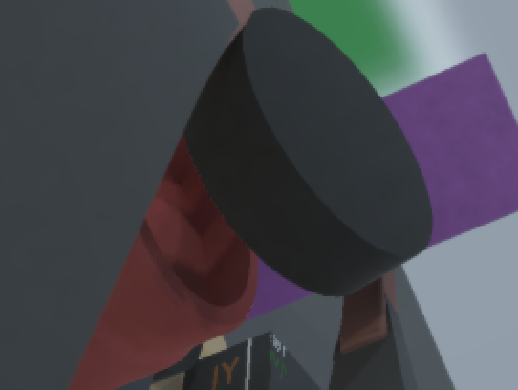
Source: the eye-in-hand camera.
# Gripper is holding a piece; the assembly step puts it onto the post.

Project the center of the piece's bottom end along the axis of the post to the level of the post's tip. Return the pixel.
(198, 204)
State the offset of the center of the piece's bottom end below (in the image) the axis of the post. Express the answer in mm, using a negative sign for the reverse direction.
0.0
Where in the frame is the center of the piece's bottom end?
(286, 166)
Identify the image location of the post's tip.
(198, 204)
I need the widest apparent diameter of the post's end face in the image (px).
245
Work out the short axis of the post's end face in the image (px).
109
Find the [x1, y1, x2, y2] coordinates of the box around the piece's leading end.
[178, 52, 373, 297]
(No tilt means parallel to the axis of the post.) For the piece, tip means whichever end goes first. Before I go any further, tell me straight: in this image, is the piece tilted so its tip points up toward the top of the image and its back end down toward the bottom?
No
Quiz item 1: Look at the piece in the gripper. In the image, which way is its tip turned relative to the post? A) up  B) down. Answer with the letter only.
B
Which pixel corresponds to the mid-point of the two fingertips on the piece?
(303, 143)
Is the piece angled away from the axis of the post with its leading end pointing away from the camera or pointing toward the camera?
away
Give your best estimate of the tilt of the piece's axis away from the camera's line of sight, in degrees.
62.1
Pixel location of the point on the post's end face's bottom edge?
(244, 317)
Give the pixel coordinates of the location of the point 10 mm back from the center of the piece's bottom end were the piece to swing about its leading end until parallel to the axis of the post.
(330, 147)
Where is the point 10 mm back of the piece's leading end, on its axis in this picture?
(323, 141)
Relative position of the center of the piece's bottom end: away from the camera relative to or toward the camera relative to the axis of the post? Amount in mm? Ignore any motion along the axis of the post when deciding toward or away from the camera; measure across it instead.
0.0 mm
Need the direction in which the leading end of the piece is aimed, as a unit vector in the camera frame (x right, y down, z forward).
[-0.78, 0.55, 0.31]
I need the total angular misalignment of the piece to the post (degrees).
15.2
